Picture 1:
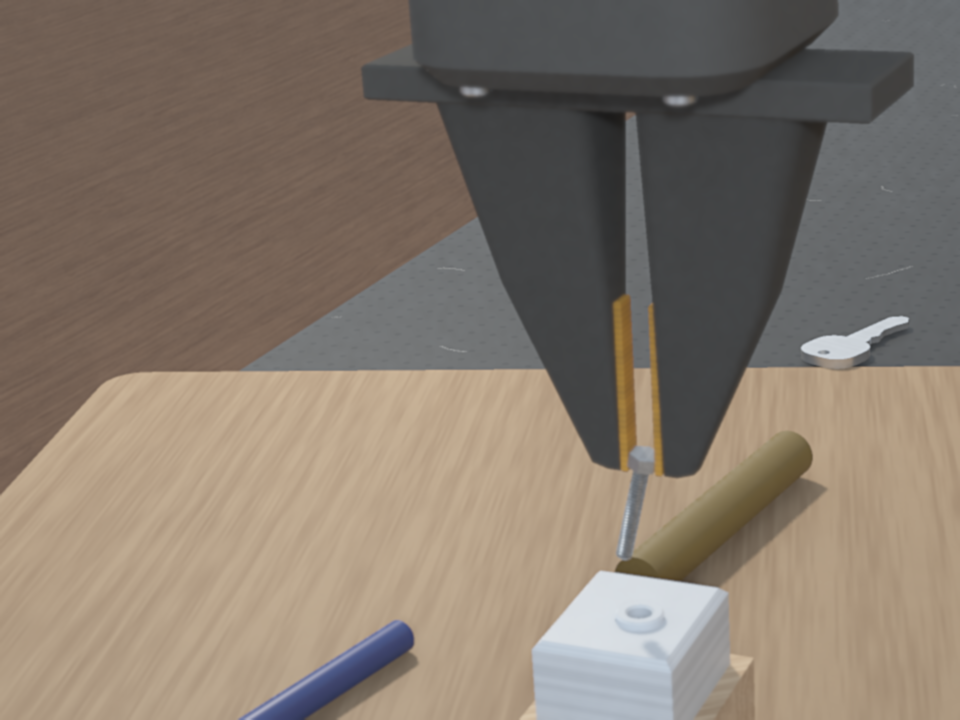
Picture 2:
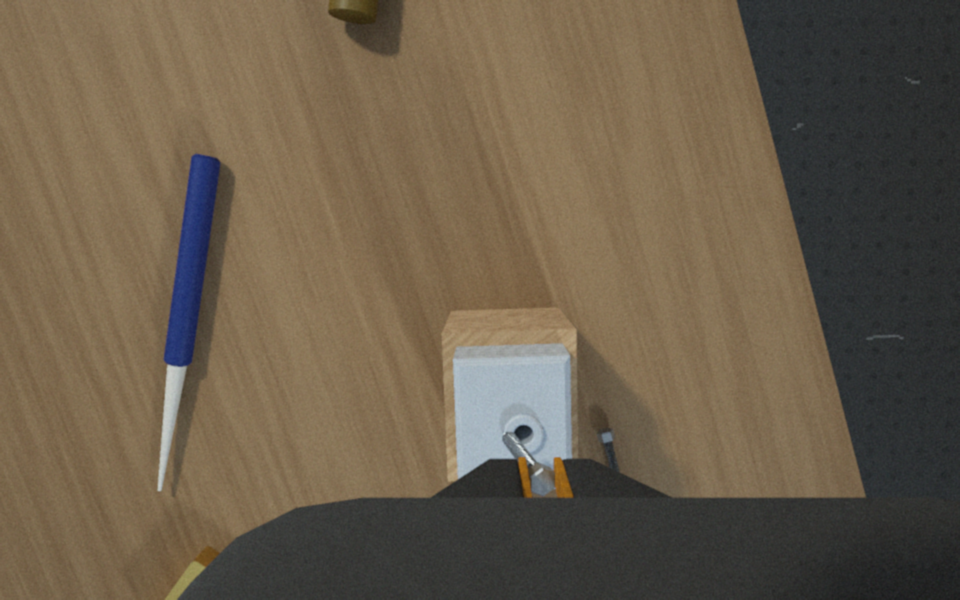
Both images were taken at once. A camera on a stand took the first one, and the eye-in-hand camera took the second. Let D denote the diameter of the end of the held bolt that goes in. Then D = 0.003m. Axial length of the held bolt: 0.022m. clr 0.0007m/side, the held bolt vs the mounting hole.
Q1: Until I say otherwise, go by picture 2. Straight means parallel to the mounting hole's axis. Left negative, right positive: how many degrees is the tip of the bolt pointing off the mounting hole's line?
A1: -14°

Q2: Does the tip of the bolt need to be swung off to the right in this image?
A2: Yes.

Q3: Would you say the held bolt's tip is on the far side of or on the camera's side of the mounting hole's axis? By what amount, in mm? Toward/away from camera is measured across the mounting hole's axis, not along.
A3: 3.0 mm to the camera's side

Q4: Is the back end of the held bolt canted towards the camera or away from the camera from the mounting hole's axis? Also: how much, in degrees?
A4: 5° away

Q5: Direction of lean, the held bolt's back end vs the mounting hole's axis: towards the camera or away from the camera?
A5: away

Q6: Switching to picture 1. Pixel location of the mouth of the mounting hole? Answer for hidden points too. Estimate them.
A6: [639, 611]

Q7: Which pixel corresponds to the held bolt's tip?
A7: [623, 555]

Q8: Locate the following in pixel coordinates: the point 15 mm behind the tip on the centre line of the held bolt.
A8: [638, 485]

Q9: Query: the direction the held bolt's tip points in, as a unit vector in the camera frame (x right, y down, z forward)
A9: [-0.13, 0.86, 0.49]

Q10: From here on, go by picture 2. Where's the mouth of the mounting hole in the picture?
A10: [523, 435]

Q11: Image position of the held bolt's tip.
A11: [508, 437]

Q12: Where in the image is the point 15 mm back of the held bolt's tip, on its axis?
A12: [531, 467]

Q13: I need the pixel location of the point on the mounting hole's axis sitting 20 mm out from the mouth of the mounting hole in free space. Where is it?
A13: [529, 469]

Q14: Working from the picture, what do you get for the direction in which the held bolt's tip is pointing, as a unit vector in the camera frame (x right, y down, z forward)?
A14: [-0.25, -0.17, 0.95]

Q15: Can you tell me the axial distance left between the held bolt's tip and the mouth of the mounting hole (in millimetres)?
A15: 9.3

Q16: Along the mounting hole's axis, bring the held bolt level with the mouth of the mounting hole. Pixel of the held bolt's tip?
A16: [507, 424]

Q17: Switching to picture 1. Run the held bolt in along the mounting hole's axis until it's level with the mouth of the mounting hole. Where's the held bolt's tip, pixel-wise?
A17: [626, 602]

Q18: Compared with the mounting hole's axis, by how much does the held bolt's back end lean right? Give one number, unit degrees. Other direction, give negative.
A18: 12

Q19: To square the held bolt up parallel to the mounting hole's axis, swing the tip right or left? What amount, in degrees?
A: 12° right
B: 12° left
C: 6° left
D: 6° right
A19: A
